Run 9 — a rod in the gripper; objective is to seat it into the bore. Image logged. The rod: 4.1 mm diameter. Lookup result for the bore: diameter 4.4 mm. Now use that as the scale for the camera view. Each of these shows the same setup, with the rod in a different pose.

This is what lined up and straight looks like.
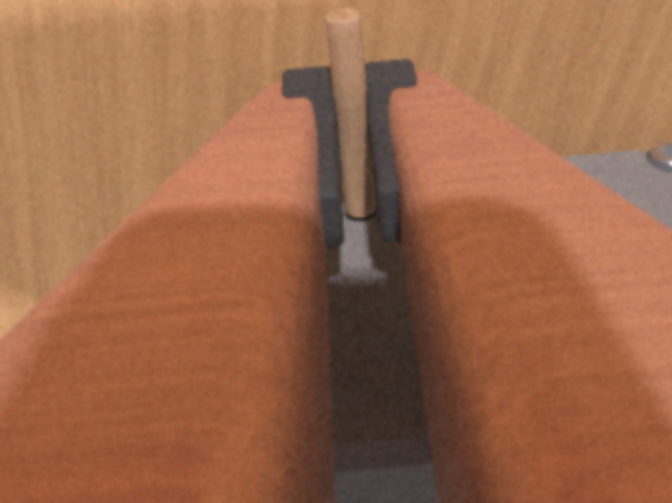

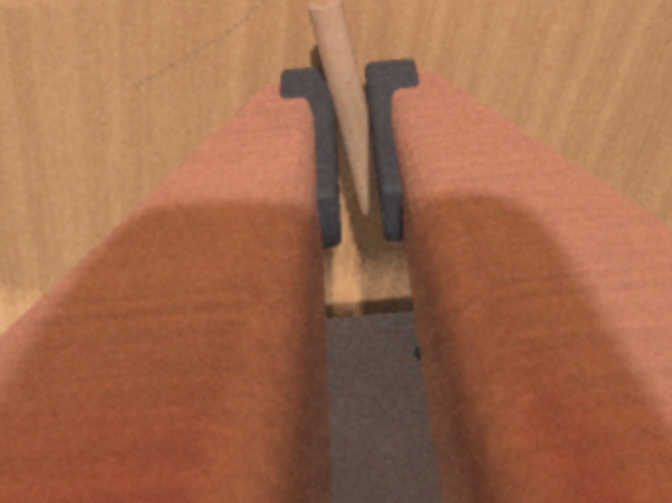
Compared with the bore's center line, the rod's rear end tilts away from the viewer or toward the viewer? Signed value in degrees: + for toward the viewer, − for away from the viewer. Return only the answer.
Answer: -9
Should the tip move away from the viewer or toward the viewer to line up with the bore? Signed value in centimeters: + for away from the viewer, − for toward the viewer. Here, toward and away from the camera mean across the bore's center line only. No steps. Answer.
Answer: 0.02
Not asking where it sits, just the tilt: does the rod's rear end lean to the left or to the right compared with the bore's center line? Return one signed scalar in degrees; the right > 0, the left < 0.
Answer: -9

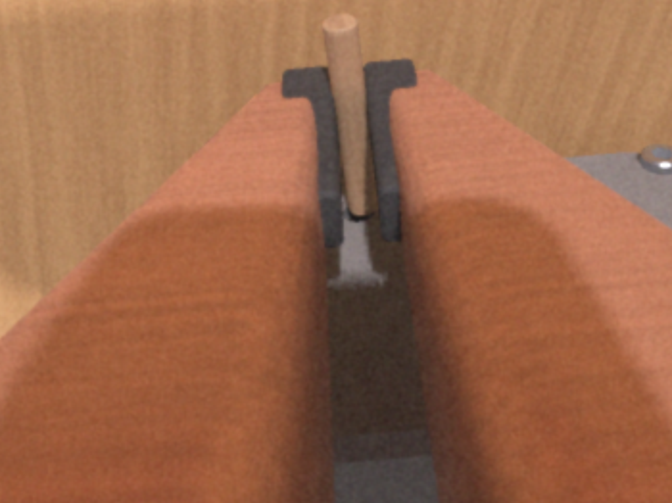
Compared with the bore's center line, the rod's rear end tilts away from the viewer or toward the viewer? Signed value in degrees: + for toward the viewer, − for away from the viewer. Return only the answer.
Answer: 4
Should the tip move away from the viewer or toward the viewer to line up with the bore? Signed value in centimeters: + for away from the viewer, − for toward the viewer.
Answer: 0.10
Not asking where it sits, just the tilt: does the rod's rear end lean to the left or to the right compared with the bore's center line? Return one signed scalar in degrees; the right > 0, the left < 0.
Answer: -2

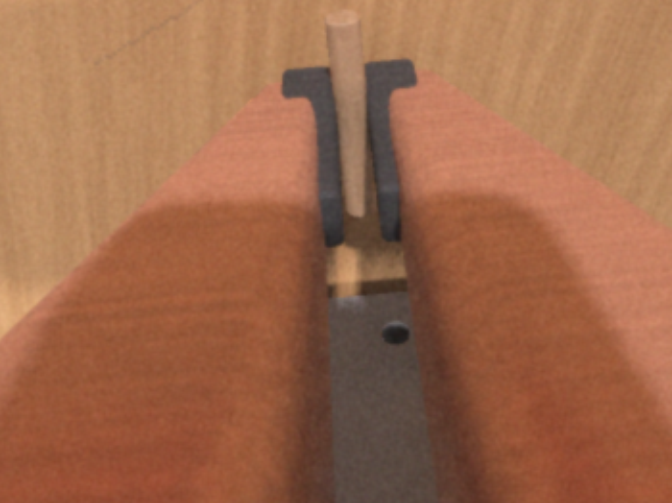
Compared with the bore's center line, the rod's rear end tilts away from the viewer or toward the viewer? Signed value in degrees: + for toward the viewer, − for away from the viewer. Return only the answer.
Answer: 1
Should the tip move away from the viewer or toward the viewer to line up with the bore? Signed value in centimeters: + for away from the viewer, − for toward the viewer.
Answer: -0.16
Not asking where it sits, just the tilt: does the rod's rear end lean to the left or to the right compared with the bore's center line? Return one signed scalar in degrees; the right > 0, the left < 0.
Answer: 0

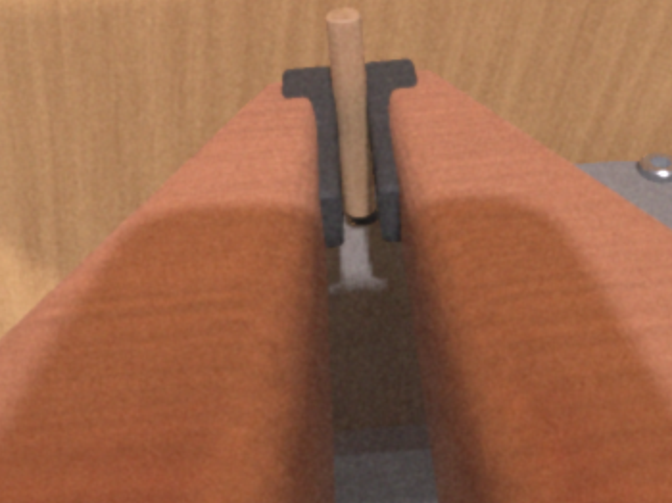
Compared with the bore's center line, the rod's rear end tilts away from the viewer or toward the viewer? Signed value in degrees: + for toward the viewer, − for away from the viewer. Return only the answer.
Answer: 0
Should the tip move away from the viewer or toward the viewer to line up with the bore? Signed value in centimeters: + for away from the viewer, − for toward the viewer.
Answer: 0.48
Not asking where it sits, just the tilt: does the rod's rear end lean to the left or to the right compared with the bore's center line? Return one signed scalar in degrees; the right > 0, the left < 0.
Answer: 0

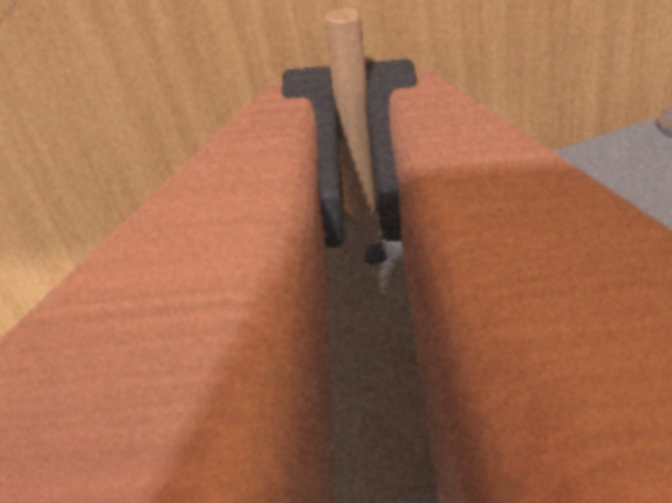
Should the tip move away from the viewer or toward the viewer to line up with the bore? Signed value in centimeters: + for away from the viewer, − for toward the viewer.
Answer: -0.18
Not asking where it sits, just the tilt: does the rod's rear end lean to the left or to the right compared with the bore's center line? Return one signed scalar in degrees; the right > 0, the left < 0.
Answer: 17

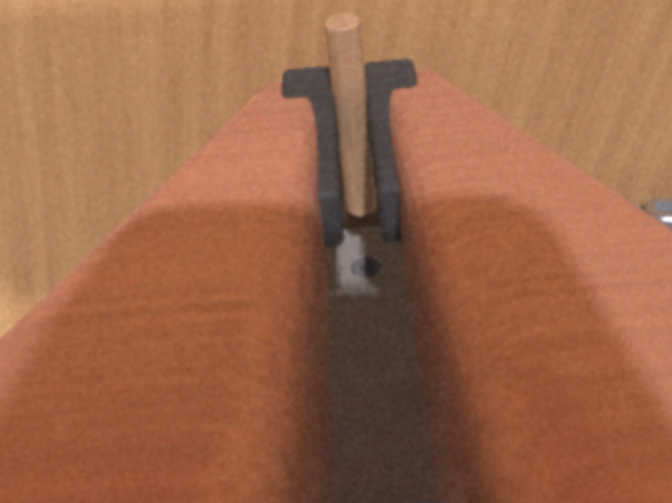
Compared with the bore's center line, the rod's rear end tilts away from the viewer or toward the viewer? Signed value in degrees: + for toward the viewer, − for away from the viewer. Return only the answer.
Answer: 3
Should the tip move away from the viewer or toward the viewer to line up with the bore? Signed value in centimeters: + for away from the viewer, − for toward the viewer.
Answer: -0.20
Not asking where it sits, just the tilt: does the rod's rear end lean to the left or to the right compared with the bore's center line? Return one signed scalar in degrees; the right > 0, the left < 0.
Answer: -1

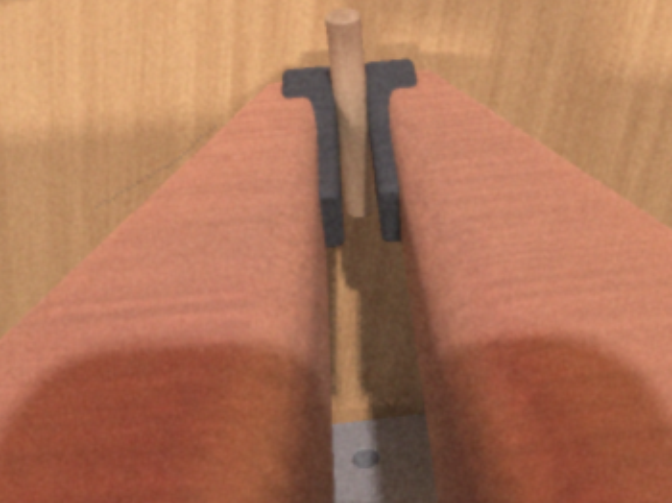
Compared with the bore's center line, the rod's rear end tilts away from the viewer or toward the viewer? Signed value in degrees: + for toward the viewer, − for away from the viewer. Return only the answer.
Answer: 13
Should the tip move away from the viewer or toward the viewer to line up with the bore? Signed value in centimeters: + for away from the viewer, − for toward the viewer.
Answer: 0.16
